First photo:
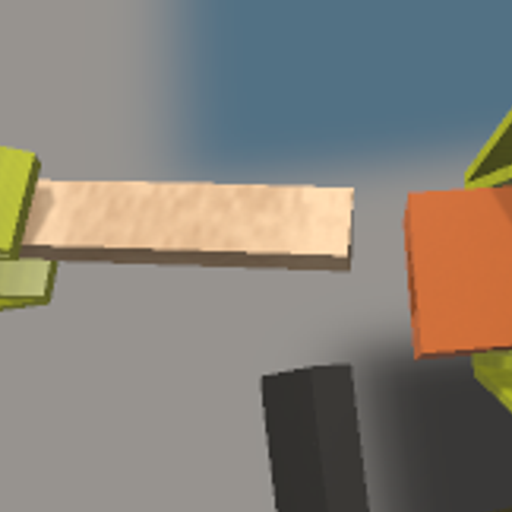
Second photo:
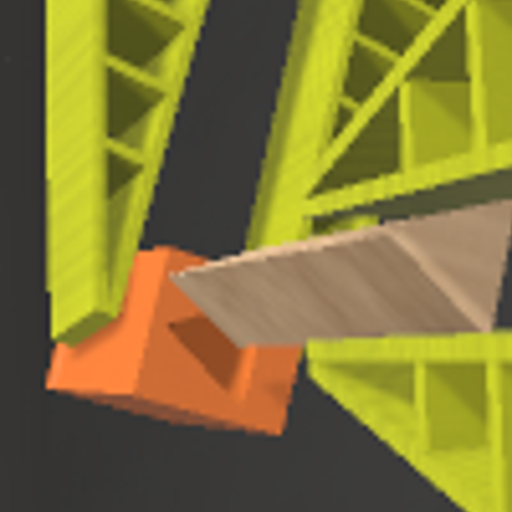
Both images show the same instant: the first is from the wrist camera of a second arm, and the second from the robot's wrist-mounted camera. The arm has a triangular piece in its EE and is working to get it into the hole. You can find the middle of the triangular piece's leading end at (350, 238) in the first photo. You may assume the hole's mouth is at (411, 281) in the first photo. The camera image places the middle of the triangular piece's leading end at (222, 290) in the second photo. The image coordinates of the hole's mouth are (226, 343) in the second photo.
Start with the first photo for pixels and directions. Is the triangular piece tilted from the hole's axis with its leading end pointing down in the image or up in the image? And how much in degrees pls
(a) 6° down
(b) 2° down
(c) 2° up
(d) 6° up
a

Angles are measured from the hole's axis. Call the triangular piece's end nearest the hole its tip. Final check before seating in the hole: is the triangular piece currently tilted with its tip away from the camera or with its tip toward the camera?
It is tilted with its tip 2° toward the camera.

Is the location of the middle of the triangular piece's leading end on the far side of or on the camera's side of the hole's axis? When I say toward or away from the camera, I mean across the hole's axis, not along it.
Camera's side

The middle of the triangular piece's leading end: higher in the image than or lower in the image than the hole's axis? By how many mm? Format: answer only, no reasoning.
Higher, 6.4 mm
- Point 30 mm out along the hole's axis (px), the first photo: (197, 298)
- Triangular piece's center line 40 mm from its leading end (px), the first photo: (67, 229)
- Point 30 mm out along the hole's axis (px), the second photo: (350, 342)
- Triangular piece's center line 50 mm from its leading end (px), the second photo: (410, 264)
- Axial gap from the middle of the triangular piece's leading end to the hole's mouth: 7.9 mm
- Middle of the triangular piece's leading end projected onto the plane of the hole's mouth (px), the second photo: (194, 292)
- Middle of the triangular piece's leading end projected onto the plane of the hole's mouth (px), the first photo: (409, 234)

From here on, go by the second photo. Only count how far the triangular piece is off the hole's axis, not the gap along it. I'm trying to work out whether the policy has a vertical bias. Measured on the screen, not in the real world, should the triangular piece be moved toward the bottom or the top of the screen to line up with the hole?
Bottom

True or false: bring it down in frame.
True

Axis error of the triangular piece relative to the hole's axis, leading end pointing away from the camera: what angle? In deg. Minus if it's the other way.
7

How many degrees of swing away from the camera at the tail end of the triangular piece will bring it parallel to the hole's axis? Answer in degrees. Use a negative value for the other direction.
7
